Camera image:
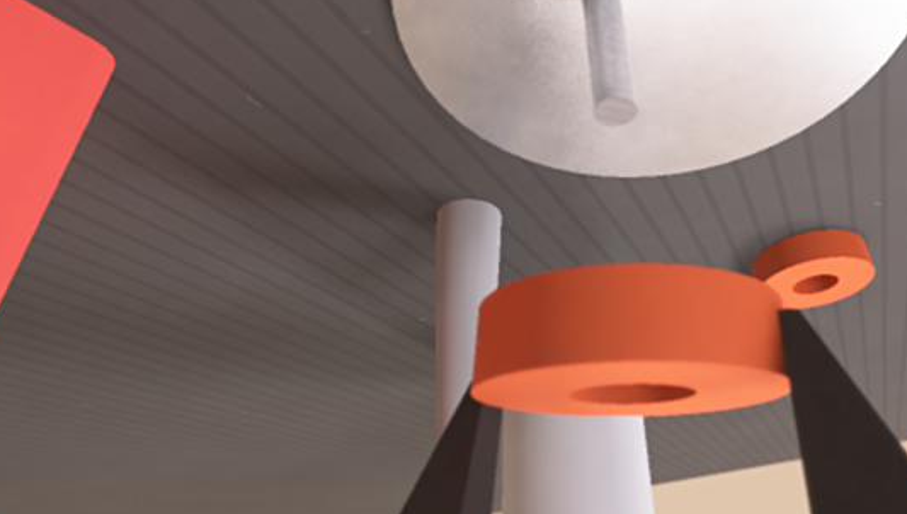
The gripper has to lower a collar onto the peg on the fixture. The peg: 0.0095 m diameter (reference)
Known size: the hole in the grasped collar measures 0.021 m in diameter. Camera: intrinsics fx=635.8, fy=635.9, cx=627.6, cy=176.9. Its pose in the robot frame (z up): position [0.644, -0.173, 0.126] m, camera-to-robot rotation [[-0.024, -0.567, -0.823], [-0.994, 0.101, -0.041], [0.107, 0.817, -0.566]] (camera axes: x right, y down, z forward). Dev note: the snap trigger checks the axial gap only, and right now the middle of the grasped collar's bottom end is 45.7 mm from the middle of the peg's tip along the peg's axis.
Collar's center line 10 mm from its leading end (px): (632, 373)
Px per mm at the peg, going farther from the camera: 3.1
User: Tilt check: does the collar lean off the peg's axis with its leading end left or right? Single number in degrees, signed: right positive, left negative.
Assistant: 5
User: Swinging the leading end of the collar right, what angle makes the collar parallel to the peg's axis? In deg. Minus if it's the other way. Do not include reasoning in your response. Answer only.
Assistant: -5
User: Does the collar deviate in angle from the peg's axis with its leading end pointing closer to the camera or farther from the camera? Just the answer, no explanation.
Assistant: Closer
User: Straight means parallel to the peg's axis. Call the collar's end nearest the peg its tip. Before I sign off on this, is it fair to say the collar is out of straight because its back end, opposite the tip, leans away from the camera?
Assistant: Yes
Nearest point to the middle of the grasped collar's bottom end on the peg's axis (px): (641, 312)
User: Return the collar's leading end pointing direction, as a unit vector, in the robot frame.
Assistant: [0.12, -0.09, -0.99]
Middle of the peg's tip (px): (615, 112)
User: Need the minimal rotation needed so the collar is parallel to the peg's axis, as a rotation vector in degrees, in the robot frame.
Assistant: [5, 7, 0]
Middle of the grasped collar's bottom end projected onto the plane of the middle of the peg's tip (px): (607, 112)
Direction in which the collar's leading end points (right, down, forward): [-0.02, -0.88, 0.47]
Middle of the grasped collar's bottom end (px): (631, 313)
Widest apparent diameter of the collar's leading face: 303 px
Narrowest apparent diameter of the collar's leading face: 86 px
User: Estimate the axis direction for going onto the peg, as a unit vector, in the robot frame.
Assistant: [0.00, 0.00, -1.00]
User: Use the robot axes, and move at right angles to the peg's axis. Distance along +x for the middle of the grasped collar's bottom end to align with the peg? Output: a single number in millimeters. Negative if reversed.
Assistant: -0.1
